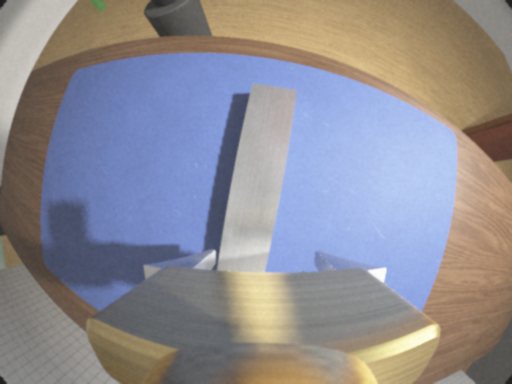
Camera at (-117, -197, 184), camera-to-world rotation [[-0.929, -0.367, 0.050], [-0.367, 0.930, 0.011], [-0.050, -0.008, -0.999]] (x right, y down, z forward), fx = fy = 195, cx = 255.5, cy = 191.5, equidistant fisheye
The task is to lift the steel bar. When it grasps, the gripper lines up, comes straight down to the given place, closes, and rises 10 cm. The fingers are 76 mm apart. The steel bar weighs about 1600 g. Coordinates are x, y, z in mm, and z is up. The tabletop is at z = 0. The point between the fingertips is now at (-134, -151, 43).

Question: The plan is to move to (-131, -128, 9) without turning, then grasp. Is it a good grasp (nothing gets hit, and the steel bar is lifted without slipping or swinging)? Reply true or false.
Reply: false
